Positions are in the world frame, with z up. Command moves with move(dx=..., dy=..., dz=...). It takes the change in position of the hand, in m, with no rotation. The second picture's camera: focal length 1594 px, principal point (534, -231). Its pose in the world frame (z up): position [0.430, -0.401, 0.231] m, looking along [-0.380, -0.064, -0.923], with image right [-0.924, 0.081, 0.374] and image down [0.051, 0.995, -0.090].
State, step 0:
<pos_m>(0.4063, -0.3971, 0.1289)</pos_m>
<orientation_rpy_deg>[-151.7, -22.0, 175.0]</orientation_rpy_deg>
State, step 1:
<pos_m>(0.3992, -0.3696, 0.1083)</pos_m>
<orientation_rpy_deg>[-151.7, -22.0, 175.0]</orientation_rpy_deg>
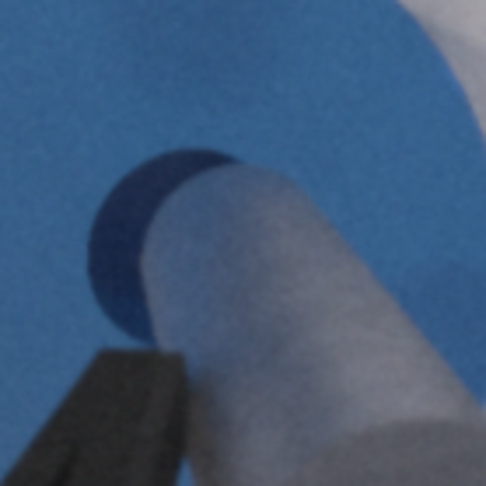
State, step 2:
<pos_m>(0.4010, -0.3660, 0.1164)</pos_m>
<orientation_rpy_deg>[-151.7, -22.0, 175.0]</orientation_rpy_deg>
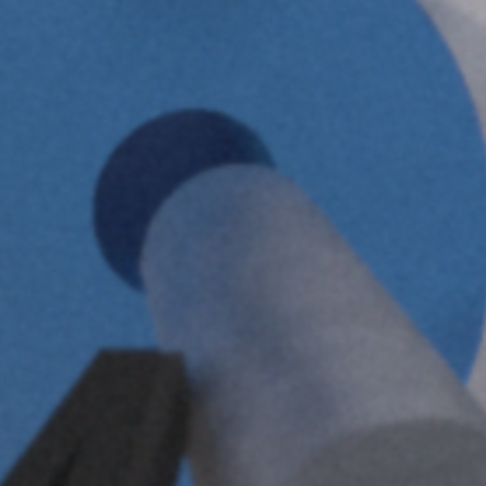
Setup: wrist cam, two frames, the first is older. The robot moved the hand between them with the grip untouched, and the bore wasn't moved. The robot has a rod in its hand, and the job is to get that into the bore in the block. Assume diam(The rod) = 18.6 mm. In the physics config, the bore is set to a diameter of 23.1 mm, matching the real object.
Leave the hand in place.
move(dx=0.0000, dy=0.0000, dz=0.0000)

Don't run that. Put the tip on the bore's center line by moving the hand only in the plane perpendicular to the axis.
move(dx=-0.0014, dy=0.0007, dz=0.0000)

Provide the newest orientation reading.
[-151.7, -22.0, 175.0]
